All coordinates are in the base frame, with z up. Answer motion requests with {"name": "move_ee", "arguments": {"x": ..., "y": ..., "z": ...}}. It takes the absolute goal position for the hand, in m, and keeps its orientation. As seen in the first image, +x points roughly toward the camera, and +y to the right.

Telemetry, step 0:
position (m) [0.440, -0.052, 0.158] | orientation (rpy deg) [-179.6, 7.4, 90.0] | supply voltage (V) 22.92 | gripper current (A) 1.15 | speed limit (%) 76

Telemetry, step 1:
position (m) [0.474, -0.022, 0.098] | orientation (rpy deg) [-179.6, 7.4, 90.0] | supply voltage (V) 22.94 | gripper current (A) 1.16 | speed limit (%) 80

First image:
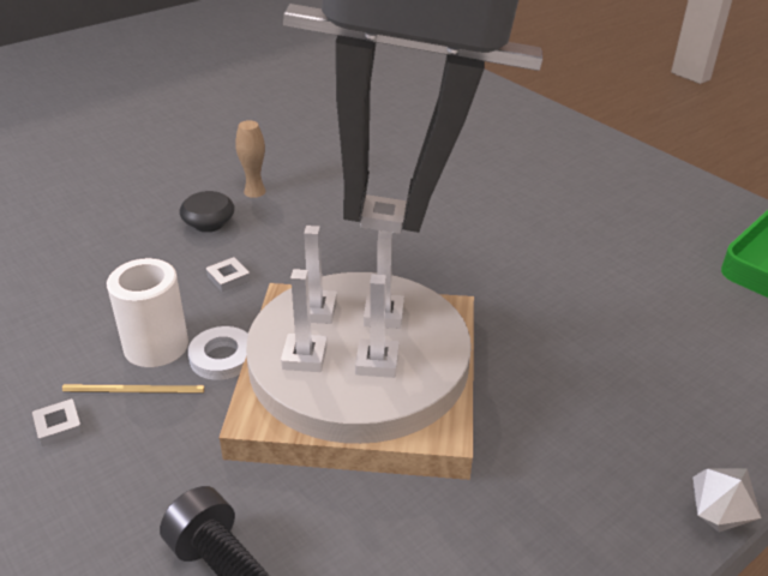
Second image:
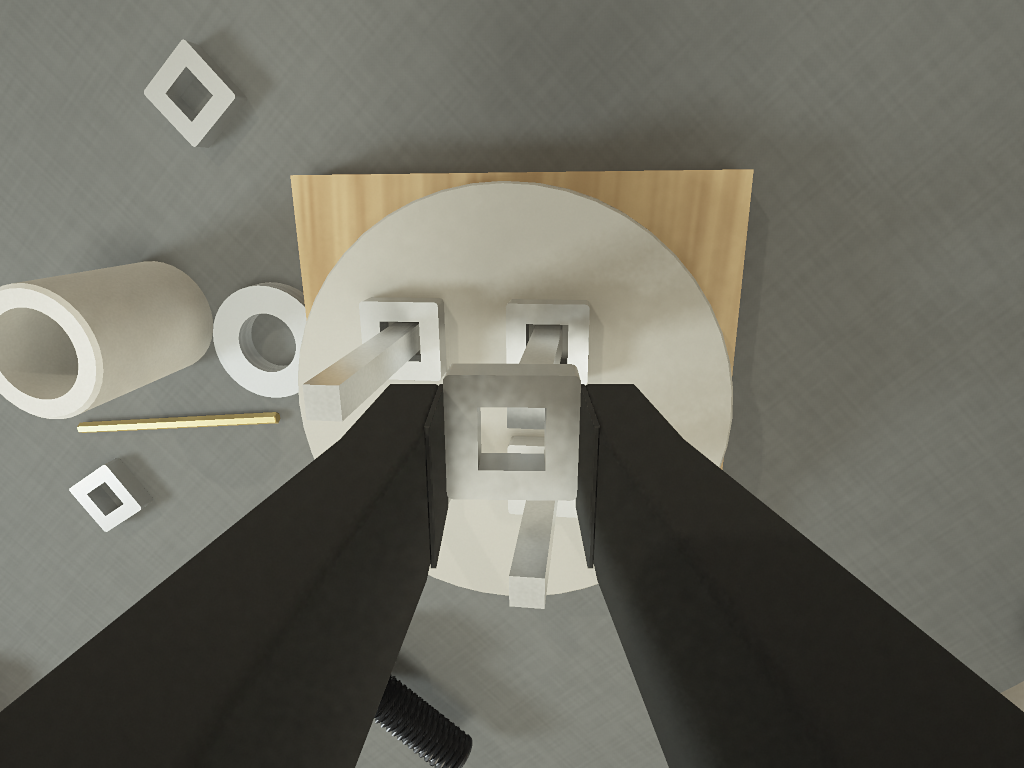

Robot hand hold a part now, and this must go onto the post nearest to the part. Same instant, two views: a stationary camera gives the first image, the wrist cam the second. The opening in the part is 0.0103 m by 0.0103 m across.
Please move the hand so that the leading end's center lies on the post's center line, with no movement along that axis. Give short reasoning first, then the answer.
Now at [0.474, -0.022, 0.098]
Move by [0.001, 0.001, 0.000]
x: 0.474 + 0.001 = 0.475
y: -0.022 + 0.001 = -0.021
z: 0.098 + 0.000 = 0.098
Answer: {"name": "move_ee", "arguments": {"x": 0.475, "y": -0.021, "z": 0.098}}

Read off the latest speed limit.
80%

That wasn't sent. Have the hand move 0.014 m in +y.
{"name": "move_ee", "arguments": {"x": 0.474, "y": -0.008, "z": 0.098}}

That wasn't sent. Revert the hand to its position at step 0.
{"name": "move_ee", "arguments": {"x": 0.440, "y": -0.052, "z": 0.158}}
